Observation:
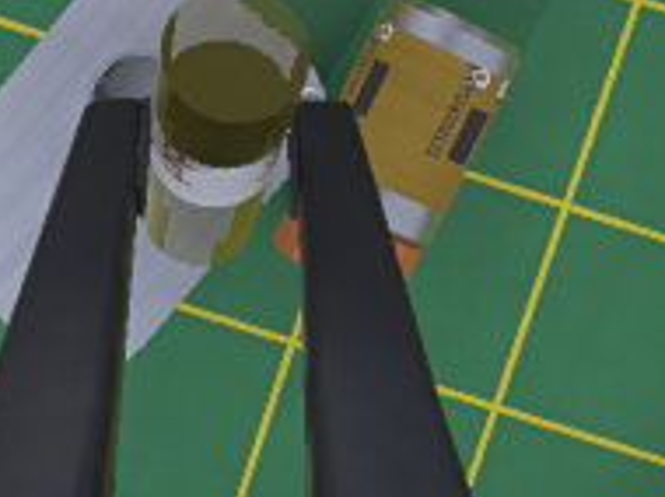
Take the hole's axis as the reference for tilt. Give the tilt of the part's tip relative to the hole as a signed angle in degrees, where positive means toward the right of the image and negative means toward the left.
-6°
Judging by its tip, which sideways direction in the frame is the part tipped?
Left
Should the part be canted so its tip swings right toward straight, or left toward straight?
Right
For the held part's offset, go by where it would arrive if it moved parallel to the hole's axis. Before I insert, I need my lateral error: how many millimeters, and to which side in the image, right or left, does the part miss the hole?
12 mm, right
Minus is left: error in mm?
12 mm
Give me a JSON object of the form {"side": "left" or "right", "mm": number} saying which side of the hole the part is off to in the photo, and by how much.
{"side": "right", "mm": 12}
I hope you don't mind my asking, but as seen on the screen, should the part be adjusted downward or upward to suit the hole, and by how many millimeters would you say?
Upward, 12 mm
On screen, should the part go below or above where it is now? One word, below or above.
above
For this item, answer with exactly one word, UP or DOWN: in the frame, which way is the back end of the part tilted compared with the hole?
UP
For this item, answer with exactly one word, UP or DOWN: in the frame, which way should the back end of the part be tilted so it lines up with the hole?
DOWN
